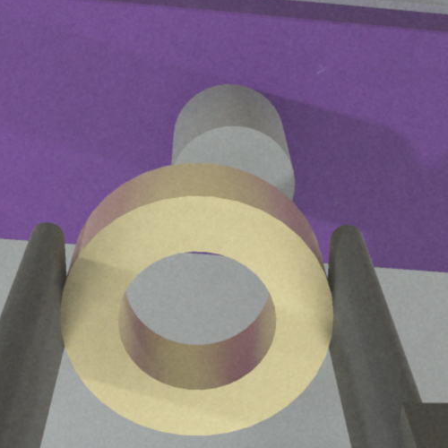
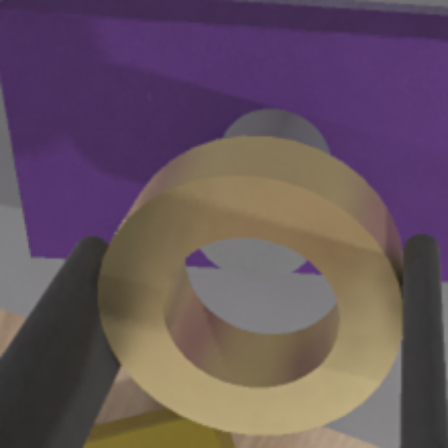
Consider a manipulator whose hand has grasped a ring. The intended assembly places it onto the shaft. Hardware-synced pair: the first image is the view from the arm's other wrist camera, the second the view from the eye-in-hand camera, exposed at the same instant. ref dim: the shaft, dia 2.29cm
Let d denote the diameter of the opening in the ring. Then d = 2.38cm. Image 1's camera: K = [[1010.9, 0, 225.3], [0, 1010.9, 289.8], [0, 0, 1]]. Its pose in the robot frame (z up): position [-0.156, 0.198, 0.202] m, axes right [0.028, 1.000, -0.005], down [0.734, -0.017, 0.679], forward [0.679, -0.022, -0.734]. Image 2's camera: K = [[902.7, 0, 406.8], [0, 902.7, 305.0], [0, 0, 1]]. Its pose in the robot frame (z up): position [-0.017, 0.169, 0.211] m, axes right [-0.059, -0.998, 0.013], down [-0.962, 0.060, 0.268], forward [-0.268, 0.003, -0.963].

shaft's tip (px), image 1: [232, 186]
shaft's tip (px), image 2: [254, 223]

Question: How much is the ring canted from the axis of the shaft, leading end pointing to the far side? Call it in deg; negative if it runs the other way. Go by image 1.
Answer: 0
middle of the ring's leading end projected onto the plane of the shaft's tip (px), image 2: [287, 191]
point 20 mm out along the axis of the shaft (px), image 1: [235, 229]
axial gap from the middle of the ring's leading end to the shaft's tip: 26.9 mm
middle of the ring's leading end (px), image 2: [266, 266]
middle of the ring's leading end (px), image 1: [197, 281]
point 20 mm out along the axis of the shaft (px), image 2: [235, 280]
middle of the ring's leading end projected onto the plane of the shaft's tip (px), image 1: [197, 217]

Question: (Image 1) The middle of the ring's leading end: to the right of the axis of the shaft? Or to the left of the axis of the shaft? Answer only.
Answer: left

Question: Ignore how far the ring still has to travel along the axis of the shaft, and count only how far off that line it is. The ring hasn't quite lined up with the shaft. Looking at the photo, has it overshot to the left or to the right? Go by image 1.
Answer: It has overshot to the left.
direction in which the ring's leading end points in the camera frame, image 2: [0.01, -0.52, 0.85]

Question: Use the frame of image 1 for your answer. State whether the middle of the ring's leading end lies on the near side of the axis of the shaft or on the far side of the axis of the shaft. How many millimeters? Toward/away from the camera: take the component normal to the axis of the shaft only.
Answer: 6.0 mm to the far side
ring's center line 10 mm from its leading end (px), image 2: [256, 301]
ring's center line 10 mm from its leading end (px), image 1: [197, 310]
